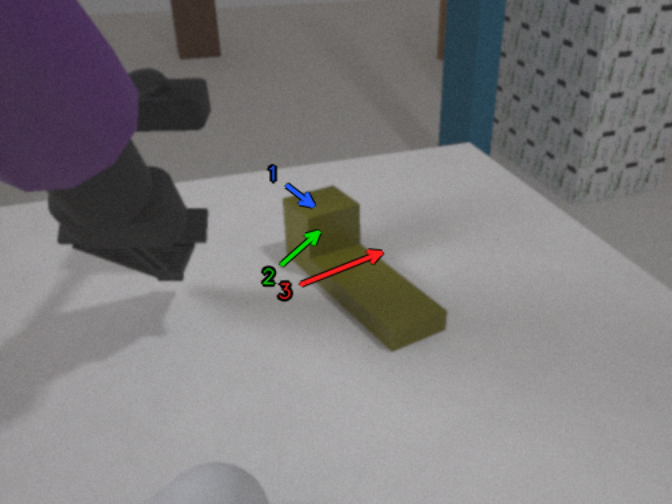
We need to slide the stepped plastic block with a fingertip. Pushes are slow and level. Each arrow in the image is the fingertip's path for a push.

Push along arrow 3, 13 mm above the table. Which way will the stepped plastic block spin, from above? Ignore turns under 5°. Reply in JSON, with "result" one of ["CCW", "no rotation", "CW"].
{"result": "CCW"}
